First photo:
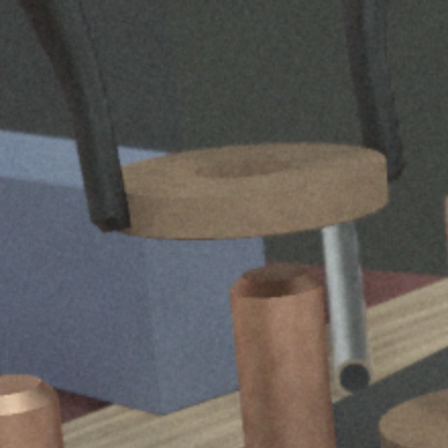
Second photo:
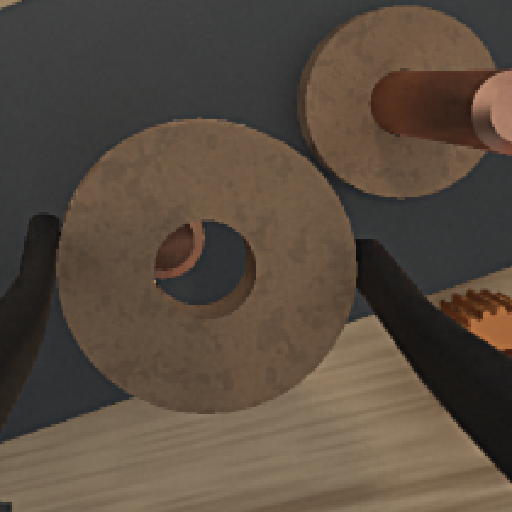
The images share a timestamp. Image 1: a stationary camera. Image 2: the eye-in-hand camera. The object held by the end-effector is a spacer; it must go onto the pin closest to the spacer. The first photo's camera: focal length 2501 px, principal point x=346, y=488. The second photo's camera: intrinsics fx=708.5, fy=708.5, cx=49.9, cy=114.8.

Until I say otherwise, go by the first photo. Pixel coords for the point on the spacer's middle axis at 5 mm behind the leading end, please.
x=243, y=176
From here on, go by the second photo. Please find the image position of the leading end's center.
x=198, y=258
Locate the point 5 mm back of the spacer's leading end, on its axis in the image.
x=203, y=268
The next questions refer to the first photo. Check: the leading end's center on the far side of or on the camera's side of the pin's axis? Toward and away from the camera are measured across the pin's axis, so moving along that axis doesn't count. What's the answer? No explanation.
Camera's side
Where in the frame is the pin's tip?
x=274, y=272
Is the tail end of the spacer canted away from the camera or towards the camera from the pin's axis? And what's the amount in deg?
Away, 1°
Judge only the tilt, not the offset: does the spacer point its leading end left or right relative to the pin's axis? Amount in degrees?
Left, 1°
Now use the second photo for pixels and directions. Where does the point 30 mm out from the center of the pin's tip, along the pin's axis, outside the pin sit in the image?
x=196, y=298
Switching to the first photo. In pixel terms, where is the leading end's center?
x=246, y=210
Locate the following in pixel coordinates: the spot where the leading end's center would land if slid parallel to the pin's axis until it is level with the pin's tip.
x=252, y=277
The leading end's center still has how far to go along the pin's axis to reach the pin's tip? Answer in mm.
10.2 mm
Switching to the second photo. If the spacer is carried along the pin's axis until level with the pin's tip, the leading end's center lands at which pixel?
x=186, y=242
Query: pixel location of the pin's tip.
x=164, y=240
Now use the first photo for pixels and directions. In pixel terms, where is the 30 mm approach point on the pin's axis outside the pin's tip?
x=256, y=71
